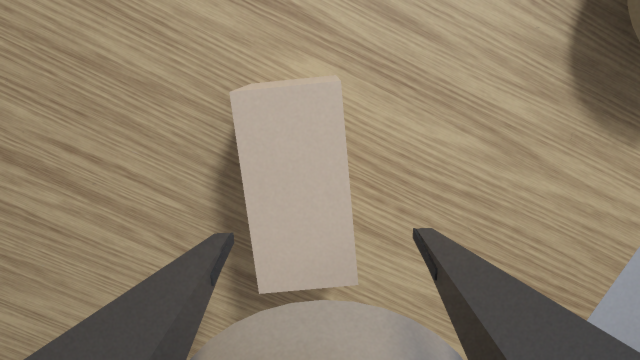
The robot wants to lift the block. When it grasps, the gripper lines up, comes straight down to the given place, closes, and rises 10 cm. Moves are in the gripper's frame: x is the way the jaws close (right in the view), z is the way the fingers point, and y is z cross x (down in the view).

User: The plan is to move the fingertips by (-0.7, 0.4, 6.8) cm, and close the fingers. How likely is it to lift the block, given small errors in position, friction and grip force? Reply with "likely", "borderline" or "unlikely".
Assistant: likely

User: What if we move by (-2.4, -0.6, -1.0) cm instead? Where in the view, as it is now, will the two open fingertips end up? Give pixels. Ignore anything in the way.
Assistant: (158, 232) and (348, 228)

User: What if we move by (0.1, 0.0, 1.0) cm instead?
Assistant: (241, 227) and (410, 223)

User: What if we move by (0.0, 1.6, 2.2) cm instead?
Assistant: (246, 253) and (403, 249)

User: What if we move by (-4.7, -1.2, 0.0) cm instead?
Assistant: (103, 210) and (284, 205)
